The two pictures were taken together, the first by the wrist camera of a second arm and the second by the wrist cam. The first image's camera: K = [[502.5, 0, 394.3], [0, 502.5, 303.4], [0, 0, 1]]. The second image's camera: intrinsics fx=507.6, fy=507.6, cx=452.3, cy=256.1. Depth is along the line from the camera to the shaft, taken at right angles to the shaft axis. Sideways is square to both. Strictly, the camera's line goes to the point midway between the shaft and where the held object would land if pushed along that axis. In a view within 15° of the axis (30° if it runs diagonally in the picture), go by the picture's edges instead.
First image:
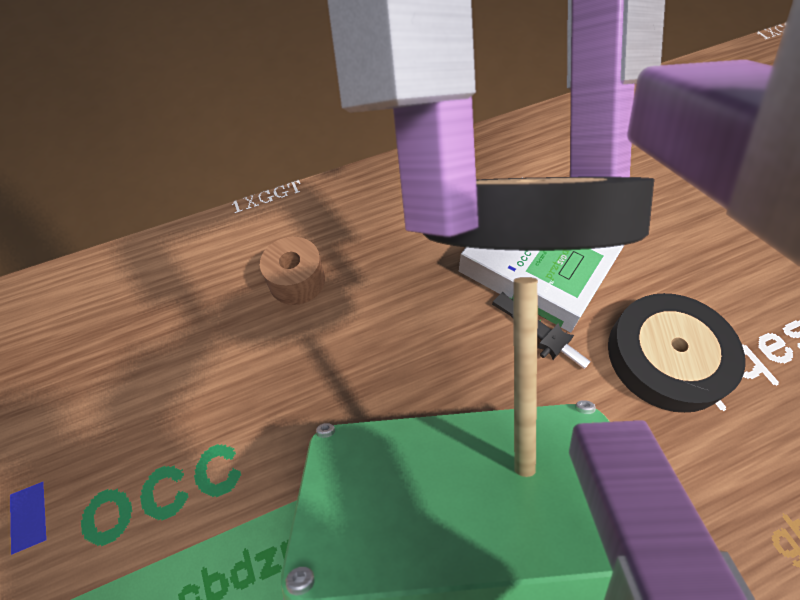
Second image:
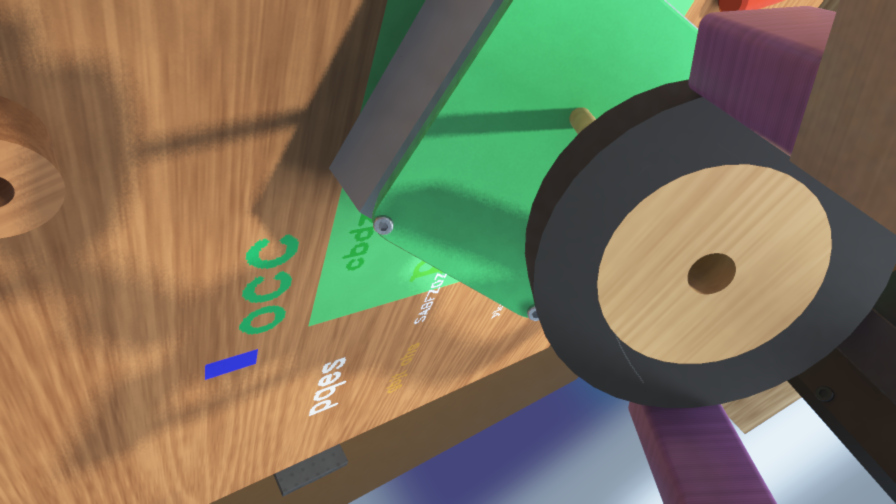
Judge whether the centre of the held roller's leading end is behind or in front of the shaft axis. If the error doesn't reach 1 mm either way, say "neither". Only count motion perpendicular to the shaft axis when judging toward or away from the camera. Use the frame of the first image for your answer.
in front
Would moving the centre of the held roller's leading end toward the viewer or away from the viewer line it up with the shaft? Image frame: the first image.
away
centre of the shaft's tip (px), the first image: [525, 279]
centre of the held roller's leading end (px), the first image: [529, 233]
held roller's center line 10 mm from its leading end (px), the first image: [531, 193]
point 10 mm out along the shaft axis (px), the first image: [525, 243]
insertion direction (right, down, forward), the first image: [0.08, 0.95, 0.31]
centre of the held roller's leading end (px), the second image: [678, 238]
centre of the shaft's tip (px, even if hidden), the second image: [644, 202]
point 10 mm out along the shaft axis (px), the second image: [662, 225]
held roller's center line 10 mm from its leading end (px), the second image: [702, 264]
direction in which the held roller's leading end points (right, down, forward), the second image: [0.02, -0.45, 0.89]
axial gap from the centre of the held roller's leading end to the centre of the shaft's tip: 12.9 mm
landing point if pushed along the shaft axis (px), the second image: [654, 207]
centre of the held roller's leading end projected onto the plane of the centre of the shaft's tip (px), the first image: [529, 282]
